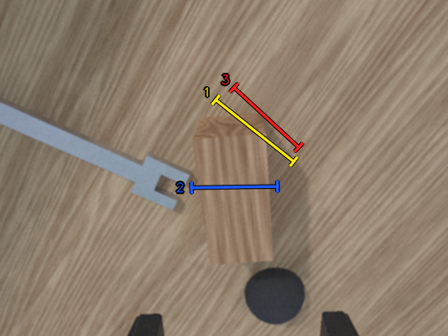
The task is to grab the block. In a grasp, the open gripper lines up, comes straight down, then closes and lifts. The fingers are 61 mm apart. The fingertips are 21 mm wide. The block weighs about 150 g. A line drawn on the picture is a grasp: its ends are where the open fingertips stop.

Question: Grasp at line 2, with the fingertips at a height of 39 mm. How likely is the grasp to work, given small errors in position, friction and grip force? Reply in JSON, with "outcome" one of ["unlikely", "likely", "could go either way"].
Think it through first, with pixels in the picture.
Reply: Open fingertips: (191, 187) and (277, 186)
Way in: clear.
The fingers overlap it by 18 mm from their tips.
Width at the pads: 46 mm
Once gripped, the pads press on it head-on.
Weight: about 150 g
Center of mass: (235, 187), 5 mm horizontally from the middle of where it's gripped
The pads can hold that.
Answer: {"outcome": "likely"}
